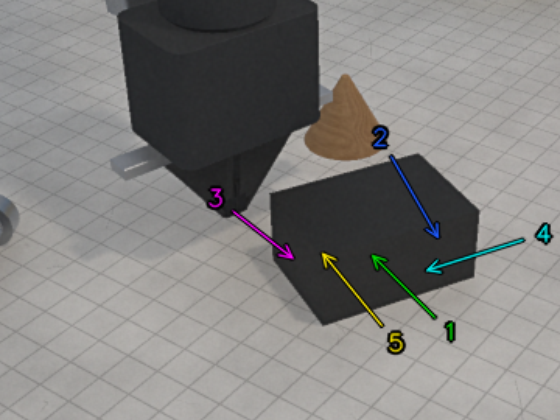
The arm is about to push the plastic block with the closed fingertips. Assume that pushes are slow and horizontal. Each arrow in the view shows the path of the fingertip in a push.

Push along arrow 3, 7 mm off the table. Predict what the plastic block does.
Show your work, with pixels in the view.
The push goes from [233, 211] to [292, 257].
In the view, it goes mostly right.
The center of mass is at [372, 235]. Projected to the push's height, it's at [372, 256].
The push's line passes below the center of mass.
Pushing right, below the center of mass, turns it counterclockwise.
Answer: It slides, and turns counterclockwise by about 15° (seen from above).
